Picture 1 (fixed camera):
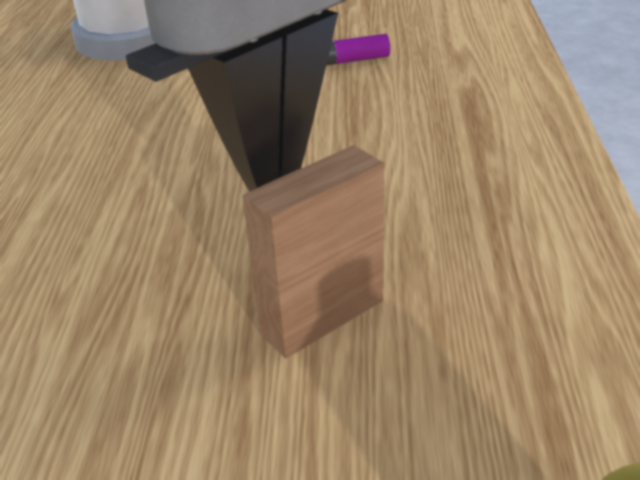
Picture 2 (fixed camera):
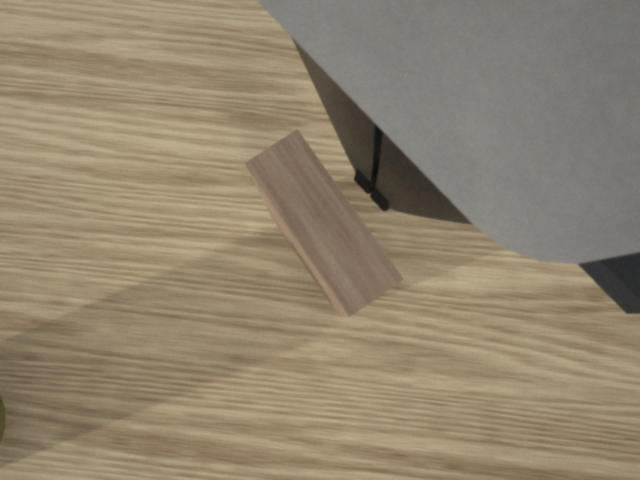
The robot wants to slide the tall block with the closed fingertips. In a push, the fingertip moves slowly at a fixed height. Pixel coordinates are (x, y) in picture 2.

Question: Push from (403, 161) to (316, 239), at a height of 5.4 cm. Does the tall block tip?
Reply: Yes
